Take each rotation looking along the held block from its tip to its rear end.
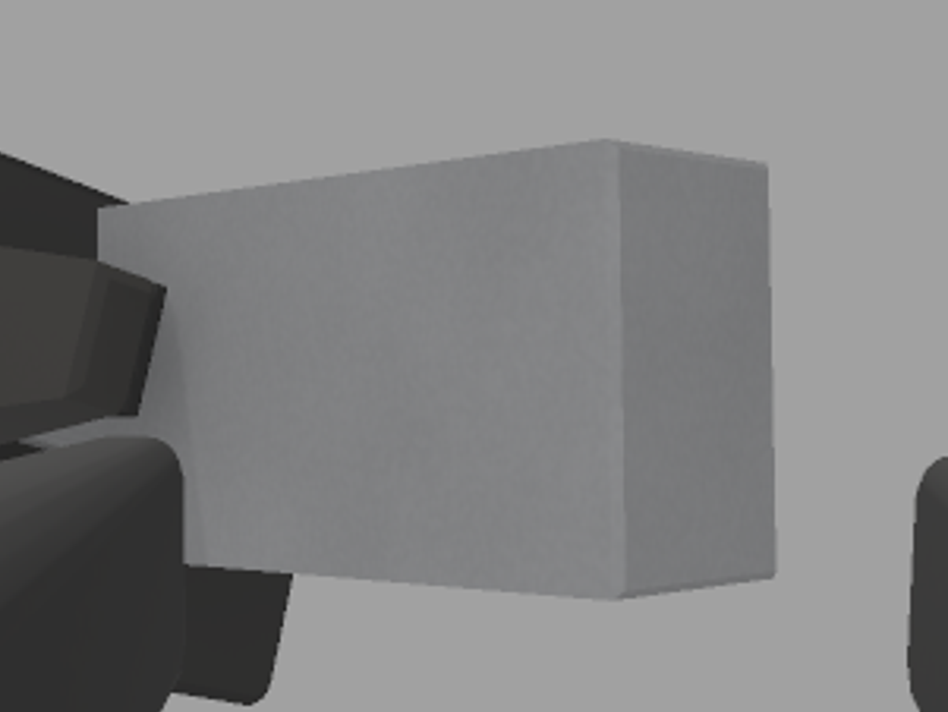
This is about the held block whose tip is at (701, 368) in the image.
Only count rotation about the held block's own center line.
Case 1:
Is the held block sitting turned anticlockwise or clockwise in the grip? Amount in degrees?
16° anticlockwise

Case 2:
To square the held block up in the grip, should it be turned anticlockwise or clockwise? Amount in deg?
16° clockwise
